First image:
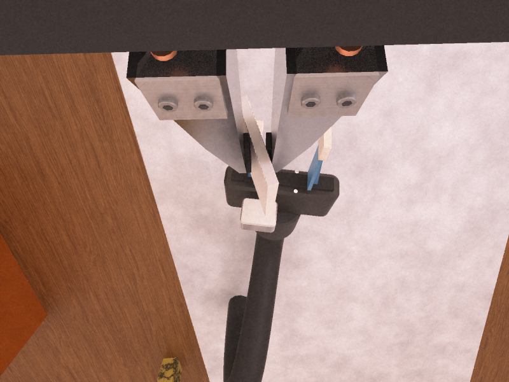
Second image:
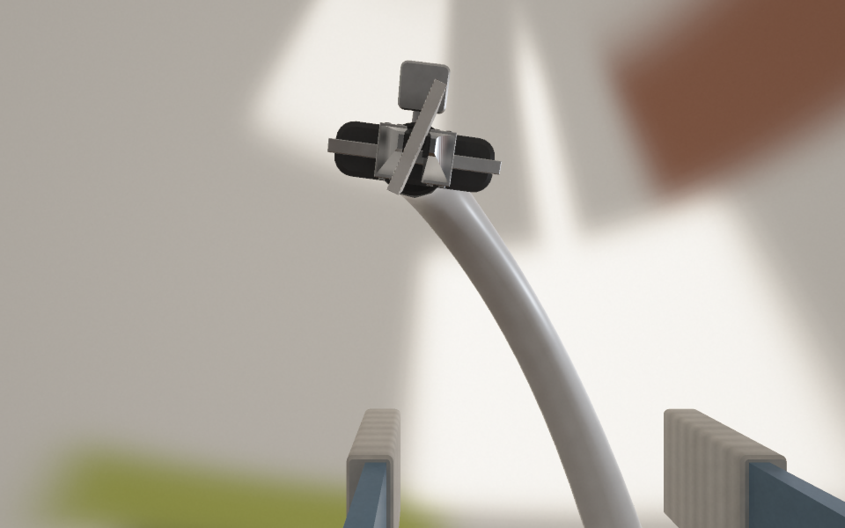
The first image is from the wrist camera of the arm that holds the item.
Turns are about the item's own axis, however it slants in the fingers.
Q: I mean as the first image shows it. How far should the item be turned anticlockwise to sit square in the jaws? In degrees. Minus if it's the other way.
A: -17
